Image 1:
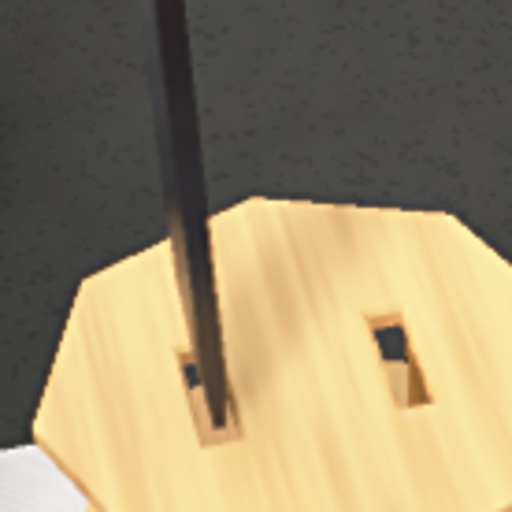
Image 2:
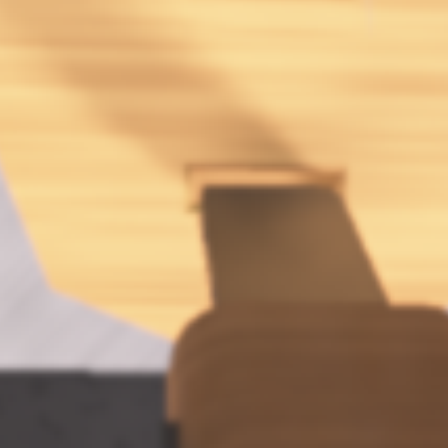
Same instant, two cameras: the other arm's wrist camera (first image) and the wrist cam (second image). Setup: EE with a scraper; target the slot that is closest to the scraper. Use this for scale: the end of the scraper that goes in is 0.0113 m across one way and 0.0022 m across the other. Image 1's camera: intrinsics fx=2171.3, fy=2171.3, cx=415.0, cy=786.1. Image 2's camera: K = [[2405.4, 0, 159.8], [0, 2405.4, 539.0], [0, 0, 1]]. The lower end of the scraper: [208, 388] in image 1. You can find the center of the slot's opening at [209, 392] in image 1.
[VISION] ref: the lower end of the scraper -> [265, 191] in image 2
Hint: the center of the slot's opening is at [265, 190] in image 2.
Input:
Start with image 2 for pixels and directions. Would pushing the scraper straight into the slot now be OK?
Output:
Yes. It's lined up and straight, so push it straight in.
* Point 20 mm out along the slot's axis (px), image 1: [186, 214]
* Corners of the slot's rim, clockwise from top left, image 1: [178, 349], [213, 342], [240, 436], [205, 443]
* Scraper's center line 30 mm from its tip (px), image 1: [173, 108]
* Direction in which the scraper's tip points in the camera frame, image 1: [0.01, 0.58, 0.81]
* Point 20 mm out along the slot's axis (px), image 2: [280, 242]
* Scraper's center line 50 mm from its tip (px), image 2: [311, 346]
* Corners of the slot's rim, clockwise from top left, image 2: [190, 169], [341, 172], [339, 210], [189, 207]
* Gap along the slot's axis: 0 mm
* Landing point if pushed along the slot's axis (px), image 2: [265, 190]
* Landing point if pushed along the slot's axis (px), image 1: [209, 392]
